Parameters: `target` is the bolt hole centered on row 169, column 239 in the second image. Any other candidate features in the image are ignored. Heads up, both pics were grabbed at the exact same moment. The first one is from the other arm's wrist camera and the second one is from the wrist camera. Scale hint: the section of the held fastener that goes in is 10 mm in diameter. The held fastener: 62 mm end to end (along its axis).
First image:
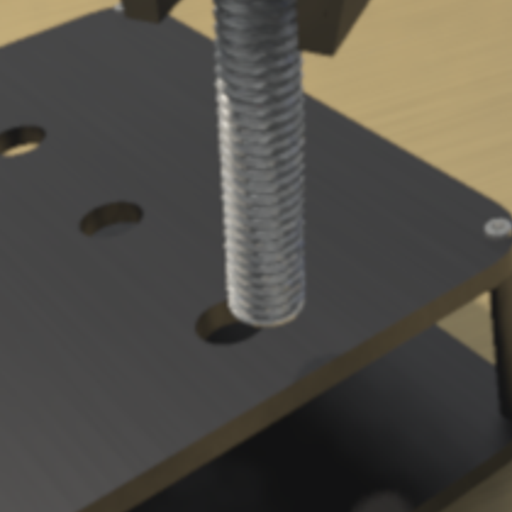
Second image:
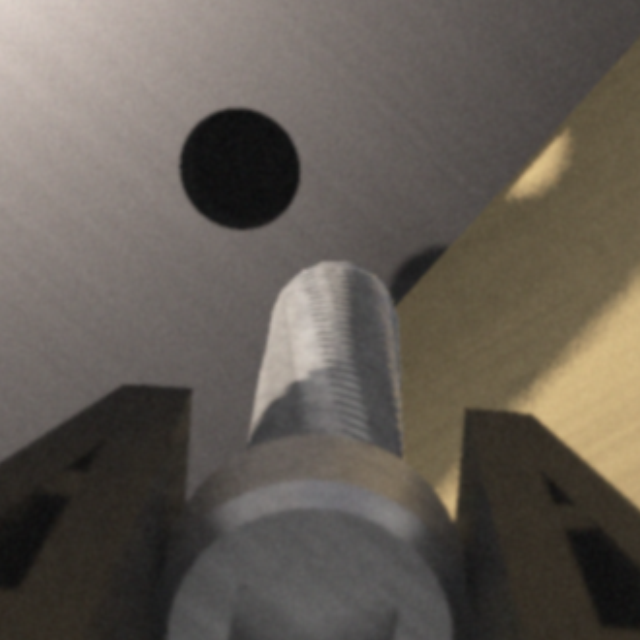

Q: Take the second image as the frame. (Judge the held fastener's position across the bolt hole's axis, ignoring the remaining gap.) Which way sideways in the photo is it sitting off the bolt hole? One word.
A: right
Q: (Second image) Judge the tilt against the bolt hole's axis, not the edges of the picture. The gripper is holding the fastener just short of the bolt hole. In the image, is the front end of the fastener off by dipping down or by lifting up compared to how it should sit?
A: up
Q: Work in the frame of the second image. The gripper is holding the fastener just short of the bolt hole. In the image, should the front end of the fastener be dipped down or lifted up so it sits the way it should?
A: down
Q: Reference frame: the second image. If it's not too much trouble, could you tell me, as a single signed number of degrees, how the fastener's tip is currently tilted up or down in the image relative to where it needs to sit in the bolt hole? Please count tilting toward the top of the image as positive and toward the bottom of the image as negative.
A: +2°
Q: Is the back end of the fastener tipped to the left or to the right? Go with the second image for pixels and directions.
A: right
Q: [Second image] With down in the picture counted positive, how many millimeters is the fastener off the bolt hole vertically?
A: 10 mm
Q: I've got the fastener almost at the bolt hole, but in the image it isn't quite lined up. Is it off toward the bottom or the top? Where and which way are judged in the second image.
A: bottom
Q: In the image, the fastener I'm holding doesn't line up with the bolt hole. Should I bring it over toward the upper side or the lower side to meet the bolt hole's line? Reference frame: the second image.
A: upper
